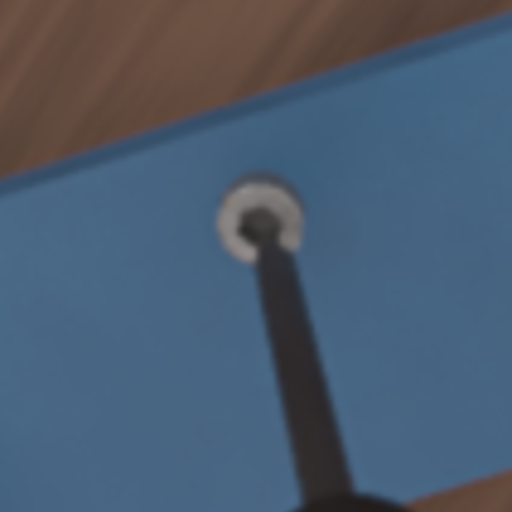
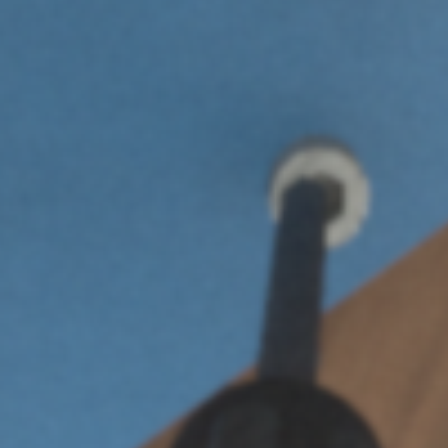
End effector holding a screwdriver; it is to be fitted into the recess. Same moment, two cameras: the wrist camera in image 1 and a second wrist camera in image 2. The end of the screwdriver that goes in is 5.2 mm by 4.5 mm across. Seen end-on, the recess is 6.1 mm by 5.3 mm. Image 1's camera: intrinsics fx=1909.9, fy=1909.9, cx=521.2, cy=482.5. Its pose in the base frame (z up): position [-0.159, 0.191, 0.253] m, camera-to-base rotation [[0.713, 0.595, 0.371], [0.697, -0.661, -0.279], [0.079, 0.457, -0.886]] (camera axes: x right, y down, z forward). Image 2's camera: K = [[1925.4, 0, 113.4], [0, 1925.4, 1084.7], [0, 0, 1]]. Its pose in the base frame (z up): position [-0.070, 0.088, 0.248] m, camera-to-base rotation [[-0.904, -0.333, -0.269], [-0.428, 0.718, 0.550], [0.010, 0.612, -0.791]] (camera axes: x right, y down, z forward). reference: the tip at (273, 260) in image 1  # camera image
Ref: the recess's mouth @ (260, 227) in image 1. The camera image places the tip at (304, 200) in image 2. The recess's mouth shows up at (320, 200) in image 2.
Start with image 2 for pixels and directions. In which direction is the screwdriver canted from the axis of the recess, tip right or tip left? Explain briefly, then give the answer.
Tip at (304, 200)
50 mm back along its center line: (287, 366)
If it were straight, that would be at (357, 349)
The difference has a component of 68.7 px left
At about 11.98 px/mm, that's 68.7 / 11.98 = 5.7 mm
Its rear end leans asin(5.7 / 50) = 7° that way, so its tip points right
=> right

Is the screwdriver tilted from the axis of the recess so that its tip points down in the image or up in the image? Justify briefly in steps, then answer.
Tip at (304, 200)
50 mm back along its center line: (287, 366)
If it were straight, that would be at (357, 349)
The difference has a component of 17.7 px down in the image
At about 12.28 px/mm, that's 17.7 / 12.28 = 1.4 mm
Its rear end leans asin(1.4 / 50) = 2° that way, so its tip points up in the image
=> up

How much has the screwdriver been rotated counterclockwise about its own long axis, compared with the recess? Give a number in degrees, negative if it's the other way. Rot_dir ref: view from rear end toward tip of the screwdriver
2

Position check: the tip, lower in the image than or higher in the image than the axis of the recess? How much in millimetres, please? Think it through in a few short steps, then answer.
Tip at (304, 200), recess at (320, 200)
Gap along the axis ≈ 6.0 mm
Pushed straight in, it lands at (299, 186)
Its miss has a component of 14.5 px up in the image
Scale that way ≈ 10.12 px/mm
Offset = 14.5 / 10.12 = 1.4 mm
=> higher, 1.4 mm
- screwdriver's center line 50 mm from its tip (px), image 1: (315, 442)
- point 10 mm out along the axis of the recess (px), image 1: (256, 255)
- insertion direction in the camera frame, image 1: [-0.08, -0.46, 0.89]
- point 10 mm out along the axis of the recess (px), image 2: (329, 225)
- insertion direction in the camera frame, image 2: [-0.01, -0.61, 0.79]
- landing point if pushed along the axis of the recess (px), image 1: (275, 242)

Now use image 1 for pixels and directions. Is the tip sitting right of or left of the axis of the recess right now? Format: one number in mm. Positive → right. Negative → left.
2.1

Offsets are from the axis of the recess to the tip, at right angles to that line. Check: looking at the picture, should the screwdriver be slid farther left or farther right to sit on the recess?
Farther left
